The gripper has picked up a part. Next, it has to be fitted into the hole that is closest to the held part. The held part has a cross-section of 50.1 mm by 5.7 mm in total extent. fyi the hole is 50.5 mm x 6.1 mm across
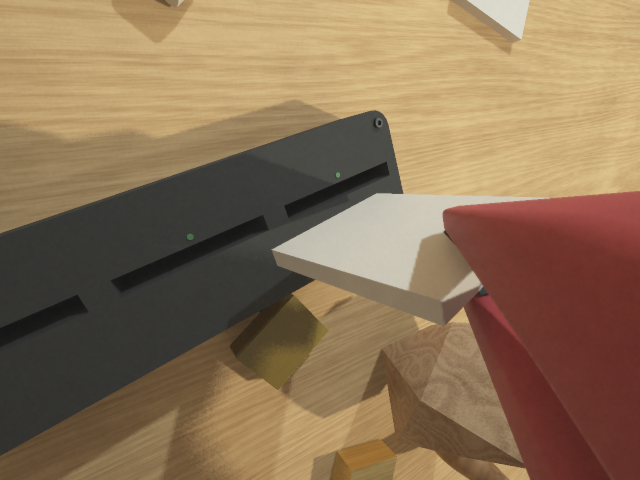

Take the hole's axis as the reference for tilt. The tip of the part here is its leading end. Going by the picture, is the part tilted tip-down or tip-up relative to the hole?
tip-down
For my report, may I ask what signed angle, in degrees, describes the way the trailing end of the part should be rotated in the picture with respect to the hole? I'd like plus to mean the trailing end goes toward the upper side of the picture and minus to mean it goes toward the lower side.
-2.6°
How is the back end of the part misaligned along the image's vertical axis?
Tilted up
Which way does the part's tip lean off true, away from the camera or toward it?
Toward
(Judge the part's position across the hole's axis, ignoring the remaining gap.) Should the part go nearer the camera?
No
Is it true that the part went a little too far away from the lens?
No
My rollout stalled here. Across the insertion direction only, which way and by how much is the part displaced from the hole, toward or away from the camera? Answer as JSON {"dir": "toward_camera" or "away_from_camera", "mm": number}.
{"dir": "toward_camera", "mm": 10}
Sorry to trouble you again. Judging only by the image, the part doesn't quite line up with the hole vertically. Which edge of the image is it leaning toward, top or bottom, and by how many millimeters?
Bottom, 14 mm
